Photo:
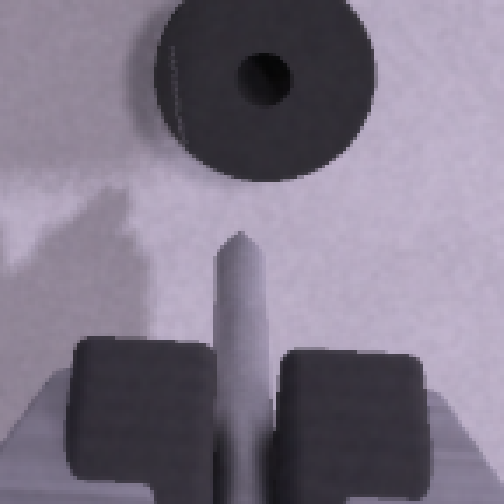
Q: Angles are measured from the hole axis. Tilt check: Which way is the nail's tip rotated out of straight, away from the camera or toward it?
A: The tip is rotated 4° away from the camera.
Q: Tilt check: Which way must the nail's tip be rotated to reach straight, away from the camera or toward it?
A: The tip must be rotated 4° toward the camera.
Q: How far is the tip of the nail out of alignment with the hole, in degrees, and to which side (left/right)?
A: 4 degrees, left
